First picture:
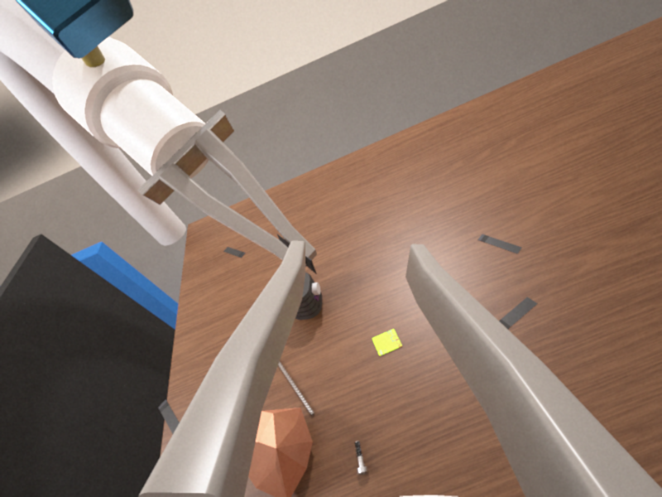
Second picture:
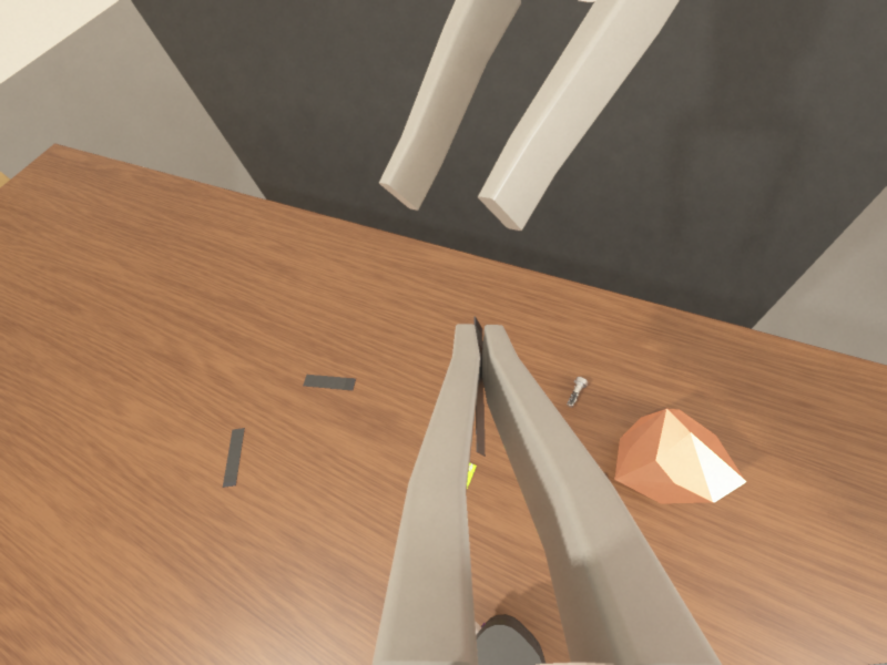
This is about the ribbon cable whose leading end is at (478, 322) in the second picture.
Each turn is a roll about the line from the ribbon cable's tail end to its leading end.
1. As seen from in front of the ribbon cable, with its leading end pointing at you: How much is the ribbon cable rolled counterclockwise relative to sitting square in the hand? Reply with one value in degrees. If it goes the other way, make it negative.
-20

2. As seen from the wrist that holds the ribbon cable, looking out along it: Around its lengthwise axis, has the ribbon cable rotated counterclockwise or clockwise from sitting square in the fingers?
counterclockwise

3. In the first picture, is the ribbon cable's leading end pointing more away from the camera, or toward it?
toward

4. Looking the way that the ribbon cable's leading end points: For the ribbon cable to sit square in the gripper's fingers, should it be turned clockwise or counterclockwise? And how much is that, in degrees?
20 deg clockwise
